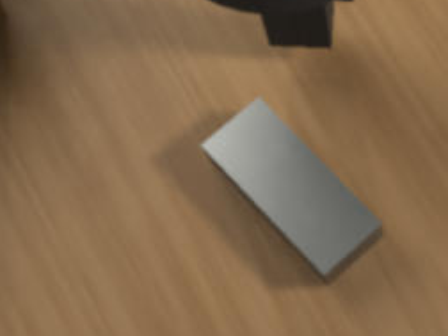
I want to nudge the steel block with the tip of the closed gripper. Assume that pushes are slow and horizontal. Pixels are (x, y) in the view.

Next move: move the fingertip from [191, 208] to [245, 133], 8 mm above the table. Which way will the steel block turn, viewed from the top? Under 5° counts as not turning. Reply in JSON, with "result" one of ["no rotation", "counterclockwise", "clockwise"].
{"result": "clockwise"}
